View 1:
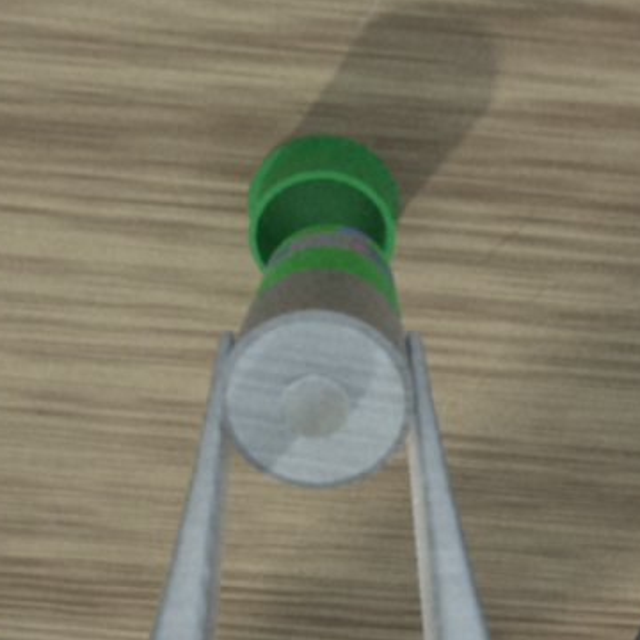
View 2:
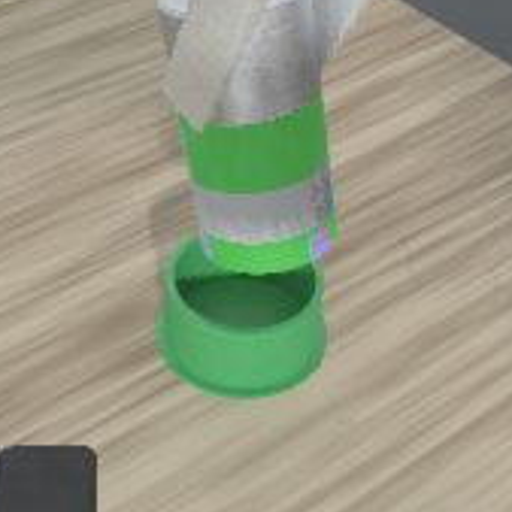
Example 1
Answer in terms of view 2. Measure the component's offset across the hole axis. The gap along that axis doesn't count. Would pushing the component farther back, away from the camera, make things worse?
No

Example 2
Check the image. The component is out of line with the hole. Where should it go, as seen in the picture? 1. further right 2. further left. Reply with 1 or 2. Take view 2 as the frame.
2

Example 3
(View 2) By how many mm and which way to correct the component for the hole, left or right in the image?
4.2 mm left

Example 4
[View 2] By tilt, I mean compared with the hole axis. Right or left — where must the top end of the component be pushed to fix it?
It must be pushed to the right.

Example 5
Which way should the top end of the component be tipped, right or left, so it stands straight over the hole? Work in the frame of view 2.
It should be tipped right.

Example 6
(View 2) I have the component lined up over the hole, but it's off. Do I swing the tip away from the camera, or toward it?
Away from the camera.
